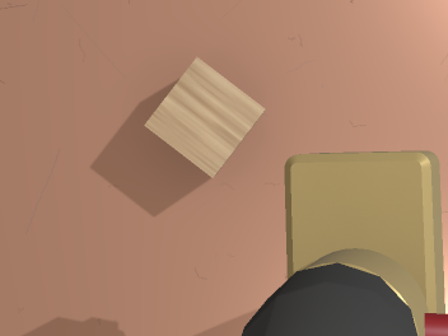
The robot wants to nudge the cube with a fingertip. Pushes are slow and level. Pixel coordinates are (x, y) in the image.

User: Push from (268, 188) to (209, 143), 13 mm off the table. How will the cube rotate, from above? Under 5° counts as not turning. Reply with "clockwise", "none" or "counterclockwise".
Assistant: clockwise
